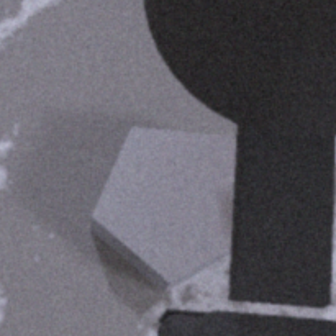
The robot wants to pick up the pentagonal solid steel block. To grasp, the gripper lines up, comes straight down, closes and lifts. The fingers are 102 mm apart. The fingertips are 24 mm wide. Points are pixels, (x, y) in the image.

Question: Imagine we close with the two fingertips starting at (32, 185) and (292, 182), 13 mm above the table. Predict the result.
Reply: It's held firmly, and lifts cleanly.
